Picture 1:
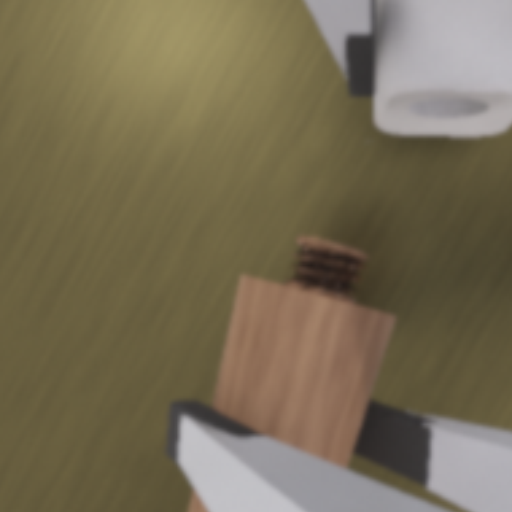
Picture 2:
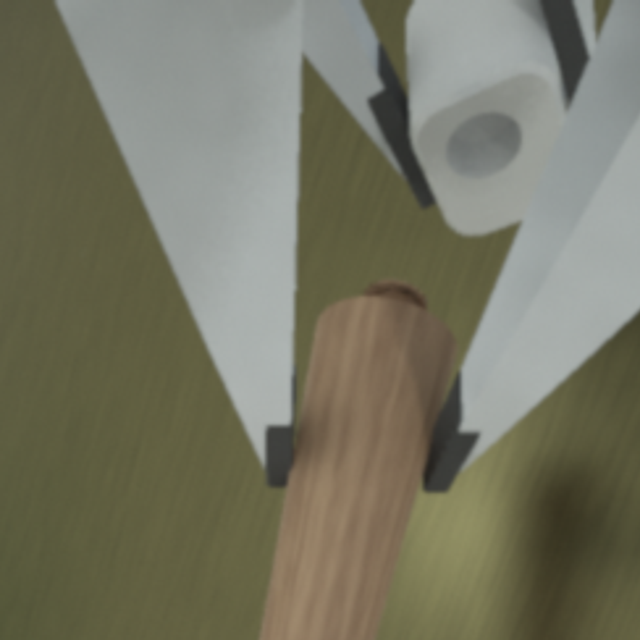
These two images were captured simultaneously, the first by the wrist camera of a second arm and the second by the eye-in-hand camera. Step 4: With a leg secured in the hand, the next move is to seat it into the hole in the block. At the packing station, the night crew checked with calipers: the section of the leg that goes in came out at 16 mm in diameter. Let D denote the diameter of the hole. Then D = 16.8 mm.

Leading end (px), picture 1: [333, 245]
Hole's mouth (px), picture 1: [448, 108]
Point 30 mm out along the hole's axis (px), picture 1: [448, 251]
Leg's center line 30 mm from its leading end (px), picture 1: [294, 386]
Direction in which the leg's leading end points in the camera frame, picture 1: [0.26, -0.96, 0.10]
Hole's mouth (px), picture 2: [483, 146]
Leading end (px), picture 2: [395, 299]
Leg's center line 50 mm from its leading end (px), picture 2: [349, 499]
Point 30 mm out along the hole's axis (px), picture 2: [492, 256]
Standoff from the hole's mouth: 28.7 mm
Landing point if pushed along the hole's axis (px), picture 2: [392, 200]
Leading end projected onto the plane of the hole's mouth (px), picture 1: [334, 110]

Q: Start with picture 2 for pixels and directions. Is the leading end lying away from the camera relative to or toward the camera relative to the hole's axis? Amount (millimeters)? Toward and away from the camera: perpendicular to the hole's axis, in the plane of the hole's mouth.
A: Away, 10.3 mm

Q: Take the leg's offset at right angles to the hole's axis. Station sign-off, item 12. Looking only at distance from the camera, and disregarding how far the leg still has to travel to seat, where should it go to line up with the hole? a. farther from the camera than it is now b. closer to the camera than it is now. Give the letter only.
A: b

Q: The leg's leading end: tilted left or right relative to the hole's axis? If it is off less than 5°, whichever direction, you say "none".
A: Right

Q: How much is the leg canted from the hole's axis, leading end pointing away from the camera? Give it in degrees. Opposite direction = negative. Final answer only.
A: -4

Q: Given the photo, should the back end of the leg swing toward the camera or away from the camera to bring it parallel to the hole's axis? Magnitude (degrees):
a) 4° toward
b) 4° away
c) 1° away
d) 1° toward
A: a

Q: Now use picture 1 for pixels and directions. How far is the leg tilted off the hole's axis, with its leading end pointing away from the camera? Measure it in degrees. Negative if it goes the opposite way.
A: 2
